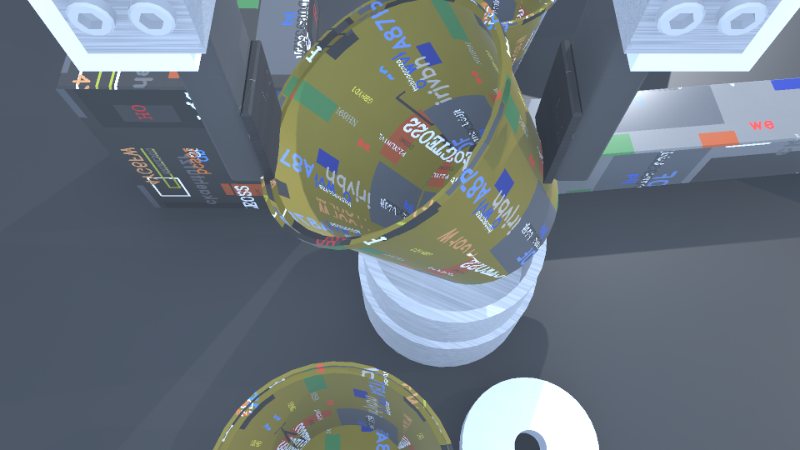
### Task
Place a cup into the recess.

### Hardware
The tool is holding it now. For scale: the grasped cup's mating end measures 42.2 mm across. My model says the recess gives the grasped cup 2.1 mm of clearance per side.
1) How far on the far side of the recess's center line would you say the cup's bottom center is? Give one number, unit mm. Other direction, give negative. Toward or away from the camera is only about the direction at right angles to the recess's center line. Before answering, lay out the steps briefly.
Bottom at (480, 208), recess at (453, 232)
Gap along the axis ≈ 11.5 mm
Pushed straight in, it lands at (475, 226)
Its miss has a component of 10.3 px farther from the camera
Scale that way ≈ 3.2 px/mm
Offset = 10.3 / 3.2 = 3.2 mm
Answer: 3.2
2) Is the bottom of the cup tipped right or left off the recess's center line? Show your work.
Bottom at (480, 208)
50 mm back along its center line: (372, 110)
If it were straight, that would be at (513, 90)
The difference has a component of 134.7 px left
At about 5.1 px/mm, that's 134.7 / 5.1 = 26.4 mm
Its top leans asin(26.4 / 50) = 32° that way, so its bottom points right
Answer: Right
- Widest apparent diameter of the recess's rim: 164 px
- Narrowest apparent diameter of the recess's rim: 148 px
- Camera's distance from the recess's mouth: 16.7 cm
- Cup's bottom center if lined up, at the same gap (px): (456, 214)
